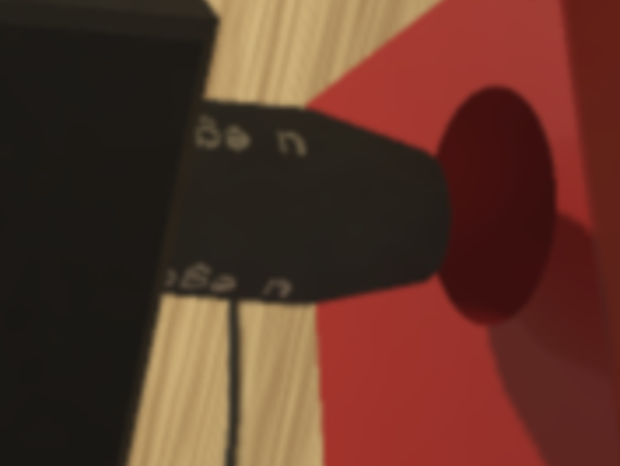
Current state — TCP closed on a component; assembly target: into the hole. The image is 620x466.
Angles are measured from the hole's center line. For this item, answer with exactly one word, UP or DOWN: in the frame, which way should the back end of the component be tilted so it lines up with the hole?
UP

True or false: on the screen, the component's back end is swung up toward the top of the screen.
False

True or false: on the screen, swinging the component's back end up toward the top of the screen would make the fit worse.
False

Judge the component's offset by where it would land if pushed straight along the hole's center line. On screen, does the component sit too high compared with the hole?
No

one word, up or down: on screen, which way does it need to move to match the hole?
up
